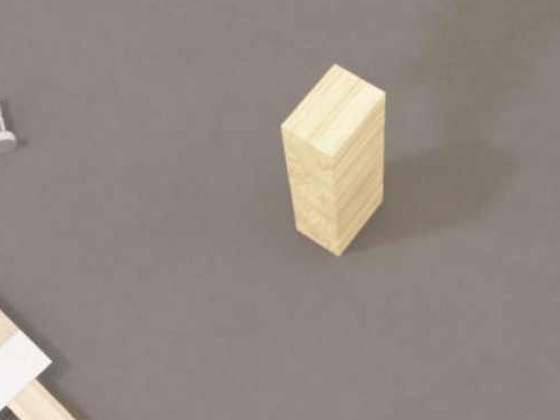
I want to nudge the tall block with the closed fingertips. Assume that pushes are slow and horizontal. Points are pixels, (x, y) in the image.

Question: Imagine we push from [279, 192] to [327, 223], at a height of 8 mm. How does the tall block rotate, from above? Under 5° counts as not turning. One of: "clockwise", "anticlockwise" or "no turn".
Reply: anticlockwise
